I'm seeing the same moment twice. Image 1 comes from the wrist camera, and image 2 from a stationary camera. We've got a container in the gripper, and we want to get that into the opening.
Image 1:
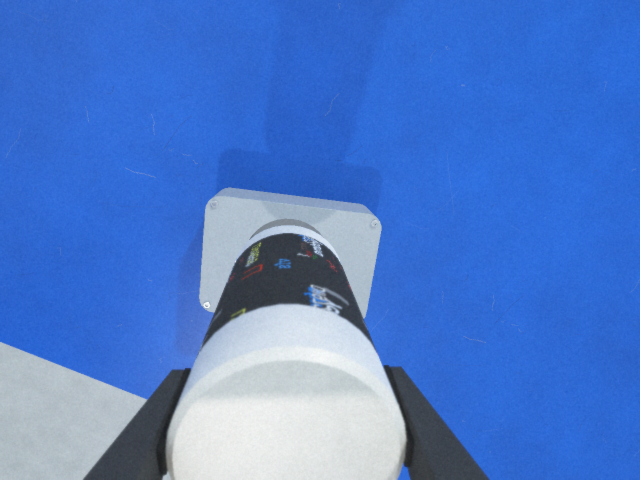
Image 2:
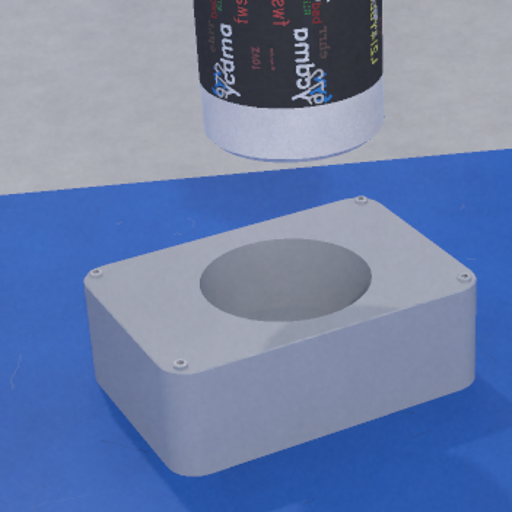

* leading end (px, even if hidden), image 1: (288, 277)
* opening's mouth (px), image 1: (287, 261)
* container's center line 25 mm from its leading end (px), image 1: (288, 296)
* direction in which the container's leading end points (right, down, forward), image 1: [-0.08, -0.26, 0.96]
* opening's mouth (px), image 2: (285, 278)
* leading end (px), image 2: (293, 127)
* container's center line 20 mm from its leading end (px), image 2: (290, 64)
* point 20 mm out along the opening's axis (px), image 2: (282, 223)
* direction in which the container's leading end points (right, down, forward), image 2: [0.04, 0.85, 0.52]
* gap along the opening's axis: 56.5 mm
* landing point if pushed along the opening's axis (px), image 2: (301, 290)
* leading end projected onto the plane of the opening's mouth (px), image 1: (288, 246)
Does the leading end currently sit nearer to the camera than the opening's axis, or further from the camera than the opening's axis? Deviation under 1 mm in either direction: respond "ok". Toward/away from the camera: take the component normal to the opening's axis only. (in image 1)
nearer
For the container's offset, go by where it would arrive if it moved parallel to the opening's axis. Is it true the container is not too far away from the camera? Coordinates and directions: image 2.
Yes
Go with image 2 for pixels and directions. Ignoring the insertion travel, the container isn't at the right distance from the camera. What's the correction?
Move it farther from the camera.
